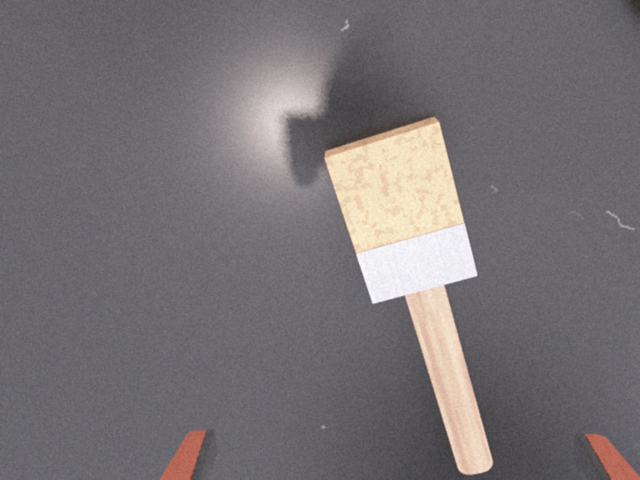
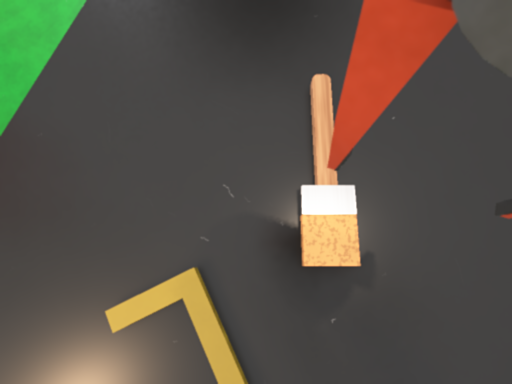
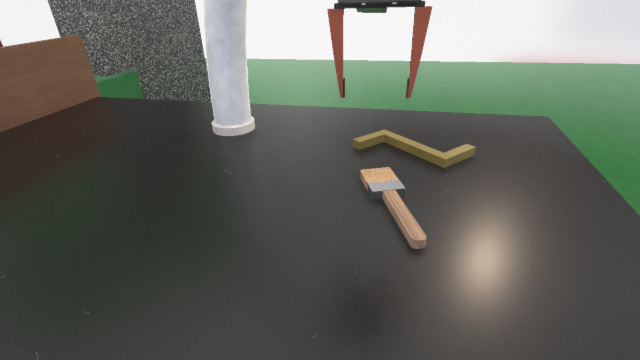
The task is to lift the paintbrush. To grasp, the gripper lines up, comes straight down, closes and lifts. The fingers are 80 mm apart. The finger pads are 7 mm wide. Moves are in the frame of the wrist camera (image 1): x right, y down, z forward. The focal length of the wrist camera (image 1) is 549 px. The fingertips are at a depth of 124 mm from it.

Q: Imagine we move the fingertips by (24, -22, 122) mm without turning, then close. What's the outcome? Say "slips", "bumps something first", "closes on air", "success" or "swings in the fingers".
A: closes on air
